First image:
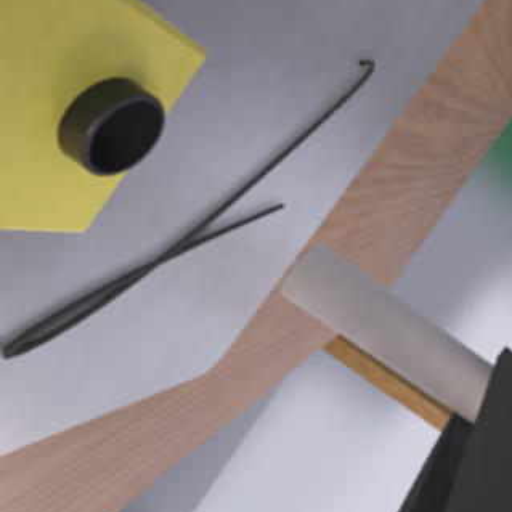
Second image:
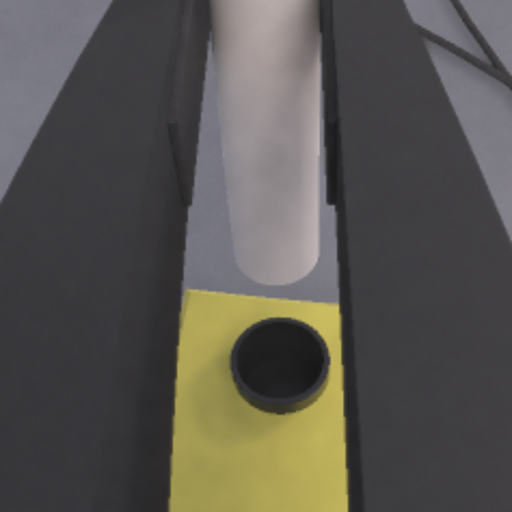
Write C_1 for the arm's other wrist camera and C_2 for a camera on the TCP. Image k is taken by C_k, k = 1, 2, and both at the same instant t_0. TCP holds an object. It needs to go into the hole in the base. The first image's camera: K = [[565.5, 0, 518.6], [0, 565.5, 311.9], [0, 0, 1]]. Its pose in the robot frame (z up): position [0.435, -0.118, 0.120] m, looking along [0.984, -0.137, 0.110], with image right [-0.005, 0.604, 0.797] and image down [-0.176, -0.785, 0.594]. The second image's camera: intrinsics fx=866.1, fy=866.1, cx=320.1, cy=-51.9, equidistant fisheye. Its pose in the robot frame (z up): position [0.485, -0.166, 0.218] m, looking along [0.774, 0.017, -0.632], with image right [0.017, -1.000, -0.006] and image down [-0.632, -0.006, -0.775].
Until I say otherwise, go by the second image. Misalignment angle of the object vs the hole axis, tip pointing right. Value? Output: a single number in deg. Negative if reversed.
-1.1
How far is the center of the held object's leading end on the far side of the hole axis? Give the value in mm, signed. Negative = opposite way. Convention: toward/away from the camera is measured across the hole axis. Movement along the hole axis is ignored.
1
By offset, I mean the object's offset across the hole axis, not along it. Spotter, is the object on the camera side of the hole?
No
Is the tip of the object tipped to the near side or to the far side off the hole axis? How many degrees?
near side, 5.1°
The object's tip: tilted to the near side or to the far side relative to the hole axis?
near side
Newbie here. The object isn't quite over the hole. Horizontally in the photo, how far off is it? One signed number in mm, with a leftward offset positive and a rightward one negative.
-1 mm
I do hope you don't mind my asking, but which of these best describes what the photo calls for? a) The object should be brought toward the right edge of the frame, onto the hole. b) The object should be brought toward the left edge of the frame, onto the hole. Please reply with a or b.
b
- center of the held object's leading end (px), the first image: [300, 267]
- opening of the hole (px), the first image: [127, 137]
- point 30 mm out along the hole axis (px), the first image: [246, 223]
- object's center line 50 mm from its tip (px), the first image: [478, 390]
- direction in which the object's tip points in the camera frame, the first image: [-0.79, -0.58, -0.20]
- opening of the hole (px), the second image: [279, 359]
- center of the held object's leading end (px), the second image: [276, 251]
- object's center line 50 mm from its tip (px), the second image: [264, 23]
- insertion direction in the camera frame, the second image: [0.01, 0.77, 0.63]
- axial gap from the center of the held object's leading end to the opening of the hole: 44 mm
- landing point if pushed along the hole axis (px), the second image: [286, 355]
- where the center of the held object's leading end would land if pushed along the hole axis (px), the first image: [127, 143]
